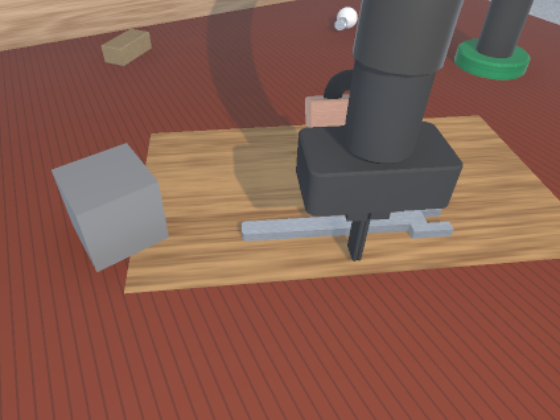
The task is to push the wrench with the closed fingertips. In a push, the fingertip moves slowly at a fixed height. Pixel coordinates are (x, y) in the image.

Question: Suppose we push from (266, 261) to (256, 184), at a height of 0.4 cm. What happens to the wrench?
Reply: It slides, and turns clockwise by about 35° (seen from above).
